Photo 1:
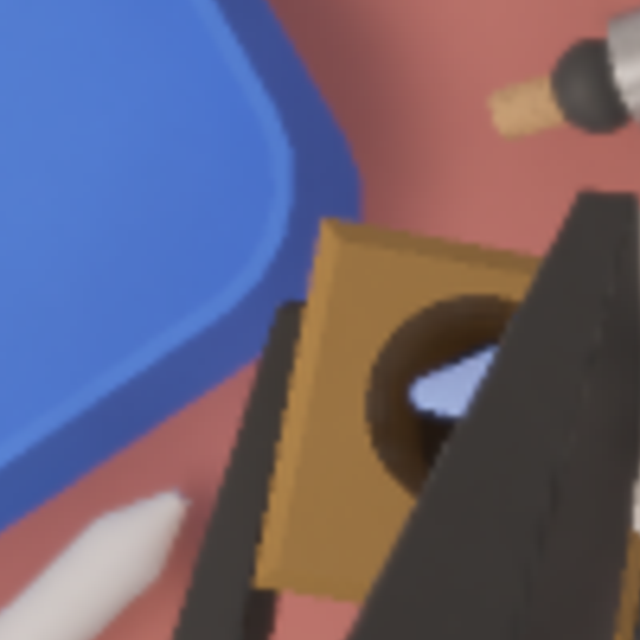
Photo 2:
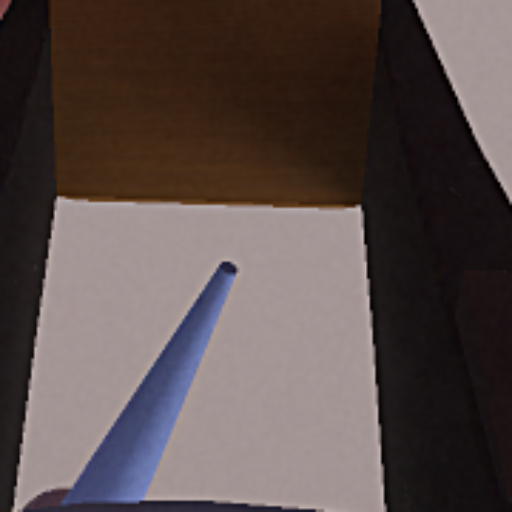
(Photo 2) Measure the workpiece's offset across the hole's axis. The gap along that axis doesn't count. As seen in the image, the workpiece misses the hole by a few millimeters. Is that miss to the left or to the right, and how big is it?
To the right, 2 mm

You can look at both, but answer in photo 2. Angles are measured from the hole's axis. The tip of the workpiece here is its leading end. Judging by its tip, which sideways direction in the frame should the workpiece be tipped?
Left

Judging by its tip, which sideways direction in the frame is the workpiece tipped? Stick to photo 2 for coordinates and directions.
Right

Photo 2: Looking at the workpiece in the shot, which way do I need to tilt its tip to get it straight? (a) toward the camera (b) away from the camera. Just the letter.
b

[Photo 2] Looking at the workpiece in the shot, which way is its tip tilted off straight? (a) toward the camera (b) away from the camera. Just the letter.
a
